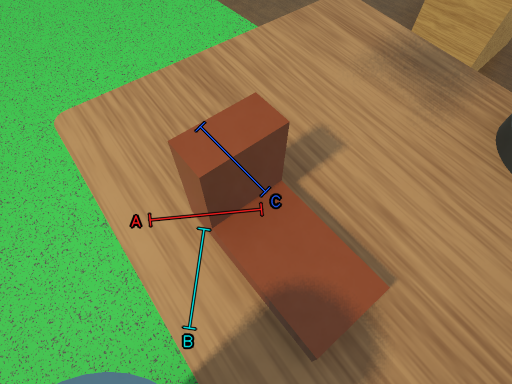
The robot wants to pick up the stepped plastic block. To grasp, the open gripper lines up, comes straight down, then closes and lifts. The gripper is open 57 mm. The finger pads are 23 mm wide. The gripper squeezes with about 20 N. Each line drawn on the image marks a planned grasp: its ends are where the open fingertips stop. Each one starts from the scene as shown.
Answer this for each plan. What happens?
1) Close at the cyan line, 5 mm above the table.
A finger hits the stepped plastic block on the way in.
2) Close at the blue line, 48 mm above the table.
It's held firmly, and lifts cleanly.
